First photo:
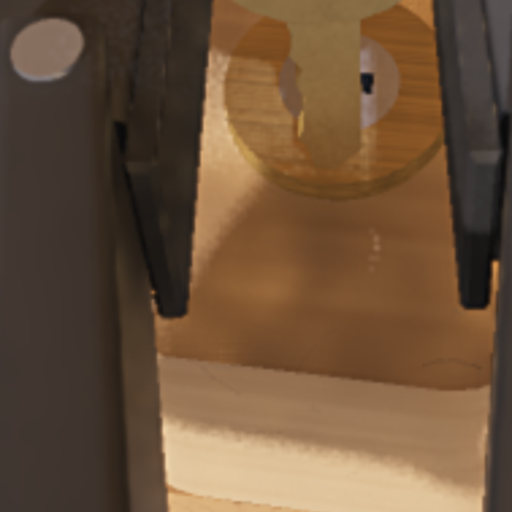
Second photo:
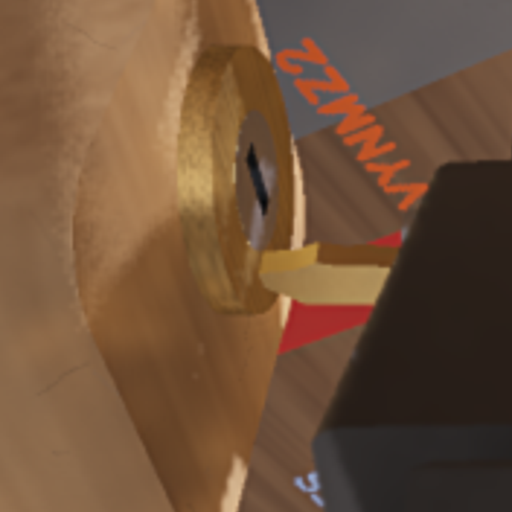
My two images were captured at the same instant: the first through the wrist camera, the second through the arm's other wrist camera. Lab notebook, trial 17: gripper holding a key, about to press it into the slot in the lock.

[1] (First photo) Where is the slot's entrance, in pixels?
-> (339, 80)

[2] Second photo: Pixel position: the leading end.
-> (264, 270)

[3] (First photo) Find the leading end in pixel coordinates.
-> (325, 158)

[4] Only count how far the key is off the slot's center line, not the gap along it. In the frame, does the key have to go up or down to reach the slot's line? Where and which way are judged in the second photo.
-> It has to go up in the frame.

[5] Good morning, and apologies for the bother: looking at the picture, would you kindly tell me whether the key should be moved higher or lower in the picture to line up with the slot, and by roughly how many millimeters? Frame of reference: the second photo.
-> Higher, by 8.0 mm

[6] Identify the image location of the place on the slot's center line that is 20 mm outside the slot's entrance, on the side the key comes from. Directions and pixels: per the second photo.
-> (474, 176)

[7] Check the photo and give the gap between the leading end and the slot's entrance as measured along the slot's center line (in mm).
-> 2.8 mm

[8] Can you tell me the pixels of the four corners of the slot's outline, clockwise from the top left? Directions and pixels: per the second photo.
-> (251, 140), (269, 200), (263, 219), (245, 159)

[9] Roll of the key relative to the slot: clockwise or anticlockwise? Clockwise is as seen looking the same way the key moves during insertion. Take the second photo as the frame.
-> anticlockwise

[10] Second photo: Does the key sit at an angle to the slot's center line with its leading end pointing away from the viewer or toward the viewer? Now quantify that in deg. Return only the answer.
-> toward, 0.8°

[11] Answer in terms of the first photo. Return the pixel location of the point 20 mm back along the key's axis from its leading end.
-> (321, 28)

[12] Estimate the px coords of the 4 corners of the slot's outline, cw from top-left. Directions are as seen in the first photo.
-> (307, 67), (374, 73), (371, 94), (303, 87)

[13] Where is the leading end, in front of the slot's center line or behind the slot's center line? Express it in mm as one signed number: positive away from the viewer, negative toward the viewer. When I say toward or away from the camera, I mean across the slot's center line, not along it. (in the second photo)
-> -8.1

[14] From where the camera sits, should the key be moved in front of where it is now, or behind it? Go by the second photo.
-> behind

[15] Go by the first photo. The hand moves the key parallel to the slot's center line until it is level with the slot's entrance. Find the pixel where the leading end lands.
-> (326, 174)

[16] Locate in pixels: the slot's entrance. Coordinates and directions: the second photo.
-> (257, 180)

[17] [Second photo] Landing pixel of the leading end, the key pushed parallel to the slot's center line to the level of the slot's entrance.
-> (231, 270)

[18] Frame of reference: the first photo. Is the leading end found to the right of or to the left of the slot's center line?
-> left
